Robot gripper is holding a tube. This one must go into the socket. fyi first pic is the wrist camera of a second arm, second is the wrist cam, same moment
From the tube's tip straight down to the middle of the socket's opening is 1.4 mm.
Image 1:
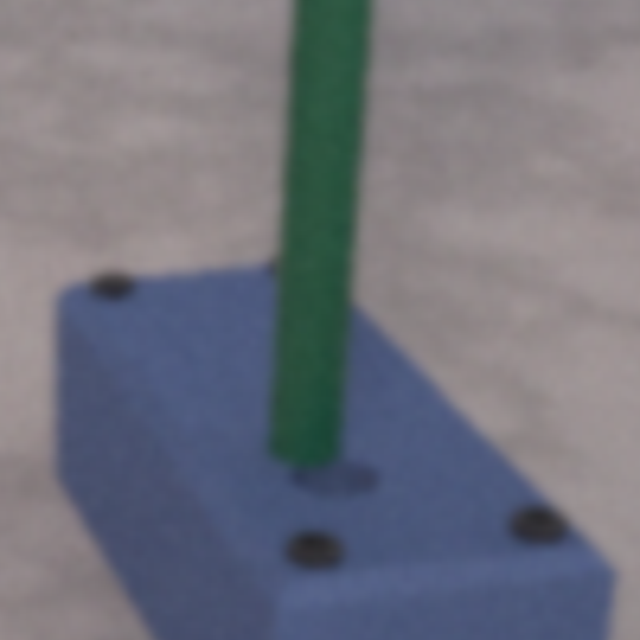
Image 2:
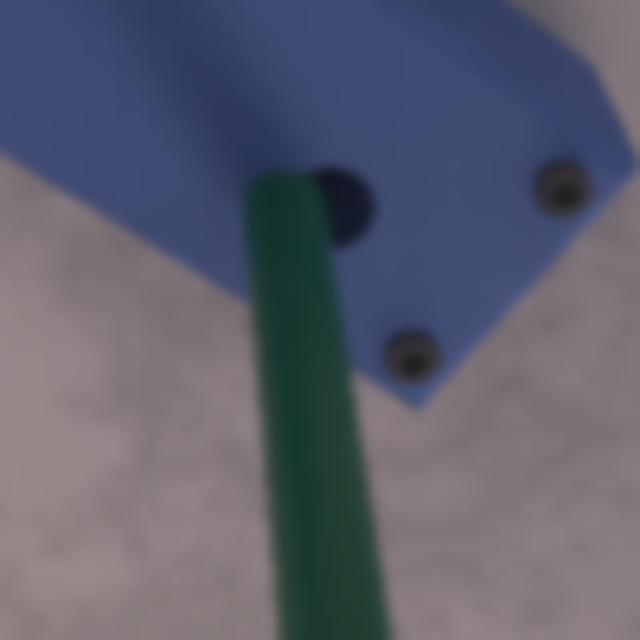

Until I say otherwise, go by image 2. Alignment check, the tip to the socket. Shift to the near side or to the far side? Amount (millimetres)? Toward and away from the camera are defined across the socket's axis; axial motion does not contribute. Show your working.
Image 2: tip at (283,207), socket at (329,209)
Image 1: tip at (304,450), socket at (334,477)
Let g be the gap along the axis, d the offset away from image 2's camera, and s the offset to the right in image 2
s ≈ -4.1 mm
In image 2 it looks -0.8 mm out along the axis: 0.45 g + 0.89 d + 0.02 s = -0.8
In image 1 it looks 2.6 mm out along the axis: 0.9 g - 0.4 d - 0.18 s = 2.6
Solving: g = 1.4 mm, d = -1.5 mm
So: Far side, 1.5 mm
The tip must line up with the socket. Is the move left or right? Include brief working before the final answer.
Tip at (283,207), socket at (329,209)
Gap along the axis ≈ 1.4 mm
Pushed straight in, it lands at (282,200)
Its miss has a component of 45.9 px left
Scale that way ≈ 11.29 px/mm
Offset = 45.9 / 11.29 = 4.1 mm
So: Right
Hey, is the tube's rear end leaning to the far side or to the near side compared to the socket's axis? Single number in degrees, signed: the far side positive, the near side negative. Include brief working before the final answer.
Tip at (283,207)
50 mm back along its center line: (323,542)
If it were straight, that would be at (317,541)
The difference has a component of 2.5 px to the far side
At about 12.05 px/mm, that's 2.5 / 12.05 = 0.2 mm
Its rear end leans asin(0.2 / 50) = 0° that way
So: 0
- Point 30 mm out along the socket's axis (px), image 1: (352,190)
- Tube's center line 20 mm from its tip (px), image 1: (316,264)
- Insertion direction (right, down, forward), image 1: [0.06, 0.89, 0.45]
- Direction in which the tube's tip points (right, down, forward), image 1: [0.06, 0.89, 0.46]
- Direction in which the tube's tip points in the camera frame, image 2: [-0.04, -0.63, 0.78]
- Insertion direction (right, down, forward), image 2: [-0.03, -0.63, 0.78]
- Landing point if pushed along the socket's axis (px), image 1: (303,462)
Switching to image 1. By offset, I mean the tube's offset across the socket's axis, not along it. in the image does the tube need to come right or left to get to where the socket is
right
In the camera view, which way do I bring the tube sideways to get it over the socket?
To the right
